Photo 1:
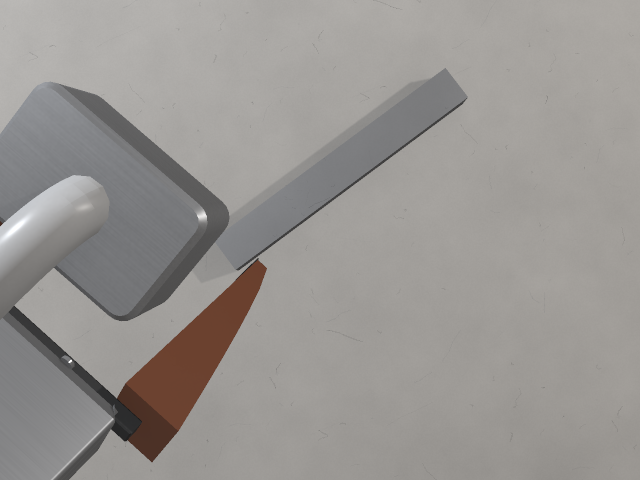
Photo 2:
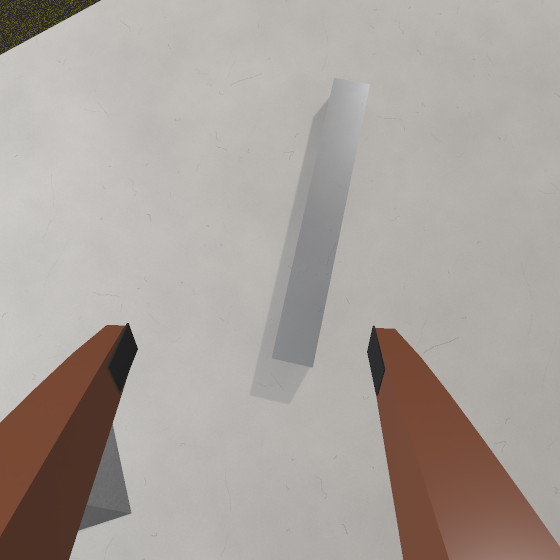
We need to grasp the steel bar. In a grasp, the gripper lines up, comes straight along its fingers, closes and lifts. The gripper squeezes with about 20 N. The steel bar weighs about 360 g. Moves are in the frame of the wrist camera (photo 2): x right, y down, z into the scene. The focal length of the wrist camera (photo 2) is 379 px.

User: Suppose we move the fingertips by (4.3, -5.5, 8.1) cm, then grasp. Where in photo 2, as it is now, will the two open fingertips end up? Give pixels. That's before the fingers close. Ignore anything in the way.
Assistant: (278, 206) and (416, 206)

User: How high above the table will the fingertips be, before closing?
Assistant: 1.6 cm

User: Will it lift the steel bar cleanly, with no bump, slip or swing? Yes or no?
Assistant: Yes

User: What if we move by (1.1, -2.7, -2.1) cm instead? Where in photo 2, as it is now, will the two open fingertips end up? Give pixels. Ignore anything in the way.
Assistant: (145, 236) and (436, 238)

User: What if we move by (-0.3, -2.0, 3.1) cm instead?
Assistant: (158, 270) and (343, 272)

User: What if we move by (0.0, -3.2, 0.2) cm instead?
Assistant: (135, 230) and (367, 232)

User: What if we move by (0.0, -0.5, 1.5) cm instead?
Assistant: (150, 314) and (359, 316)

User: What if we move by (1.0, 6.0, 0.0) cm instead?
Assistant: (166, 537) and (402, 541)

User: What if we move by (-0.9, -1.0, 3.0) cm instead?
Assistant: (139, 297) and (326, 299)
